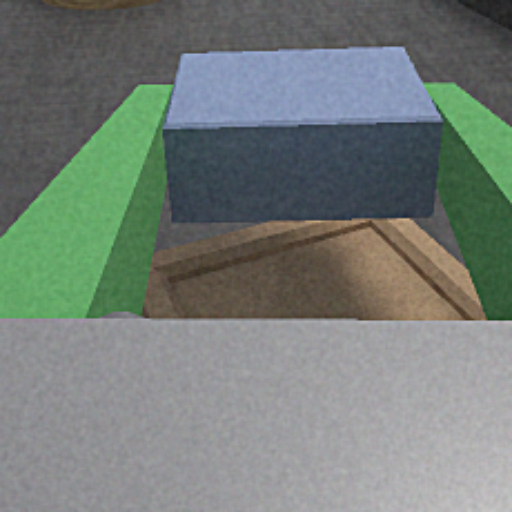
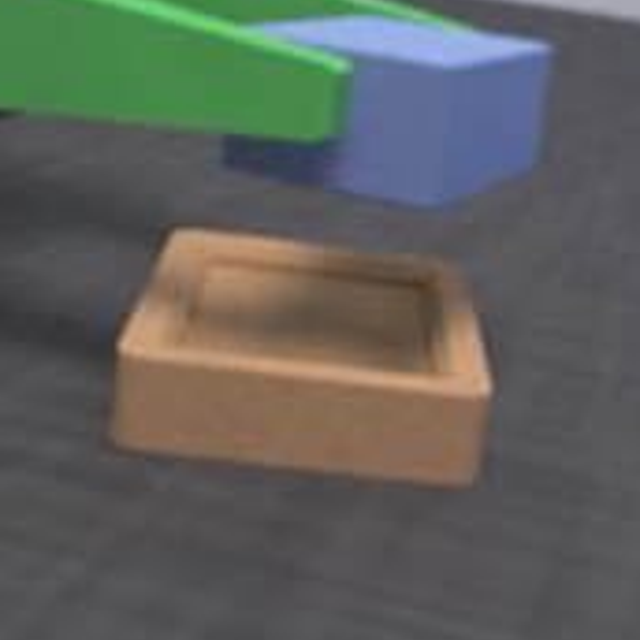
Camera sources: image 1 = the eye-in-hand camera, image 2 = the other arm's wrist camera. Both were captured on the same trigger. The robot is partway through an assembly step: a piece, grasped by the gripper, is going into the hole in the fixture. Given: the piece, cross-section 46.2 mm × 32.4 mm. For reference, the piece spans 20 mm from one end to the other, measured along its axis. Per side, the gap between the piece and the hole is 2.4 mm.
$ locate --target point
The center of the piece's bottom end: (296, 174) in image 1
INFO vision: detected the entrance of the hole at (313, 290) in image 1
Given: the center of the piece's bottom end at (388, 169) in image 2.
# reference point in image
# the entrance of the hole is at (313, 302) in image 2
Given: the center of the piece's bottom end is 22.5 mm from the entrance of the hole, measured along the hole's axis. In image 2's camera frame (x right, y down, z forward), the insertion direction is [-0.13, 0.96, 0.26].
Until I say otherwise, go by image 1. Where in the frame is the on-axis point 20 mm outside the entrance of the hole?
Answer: (316, 208)

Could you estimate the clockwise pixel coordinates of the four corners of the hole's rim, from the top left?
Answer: (166, 270), (371, 213), (476, 313), (231, 401)

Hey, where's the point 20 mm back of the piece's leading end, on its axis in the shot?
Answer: (296, 83)

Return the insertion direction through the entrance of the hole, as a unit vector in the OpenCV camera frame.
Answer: [0.02, 0.90, 0.43]

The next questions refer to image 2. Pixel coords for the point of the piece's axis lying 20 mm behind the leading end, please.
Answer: (404, 38)

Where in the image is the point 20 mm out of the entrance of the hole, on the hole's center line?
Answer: (328, 178)

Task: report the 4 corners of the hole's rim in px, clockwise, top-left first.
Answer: (211, 243), (424, 269), (439, 374), (173, 342)

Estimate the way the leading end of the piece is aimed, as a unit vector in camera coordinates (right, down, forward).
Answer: [-0.12, 0.96, 0.24]

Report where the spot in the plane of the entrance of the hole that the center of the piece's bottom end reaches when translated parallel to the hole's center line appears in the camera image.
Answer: (369, 309)

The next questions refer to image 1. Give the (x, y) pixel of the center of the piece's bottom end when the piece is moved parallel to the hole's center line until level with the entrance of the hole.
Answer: (295, 265)

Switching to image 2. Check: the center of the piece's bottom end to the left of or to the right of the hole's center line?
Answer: right

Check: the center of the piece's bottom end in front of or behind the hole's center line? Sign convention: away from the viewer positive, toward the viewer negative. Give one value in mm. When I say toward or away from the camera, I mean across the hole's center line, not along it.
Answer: 0

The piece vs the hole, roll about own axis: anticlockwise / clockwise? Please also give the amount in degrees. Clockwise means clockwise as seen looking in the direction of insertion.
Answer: clockwise, 24°

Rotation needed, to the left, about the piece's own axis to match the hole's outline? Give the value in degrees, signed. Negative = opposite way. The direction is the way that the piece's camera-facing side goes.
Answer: -24
